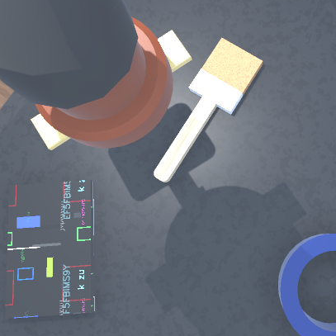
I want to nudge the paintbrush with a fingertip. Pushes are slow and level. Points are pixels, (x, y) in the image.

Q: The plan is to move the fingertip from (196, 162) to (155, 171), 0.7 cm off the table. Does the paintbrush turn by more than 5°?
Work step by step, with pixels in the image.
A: In the image, it goes mostly left.
The center of mass is at (211, 98).
The push's line passes below the center of mass.
Pushing left, below the center of mass, turns it clockwise.
Answer: Yes.
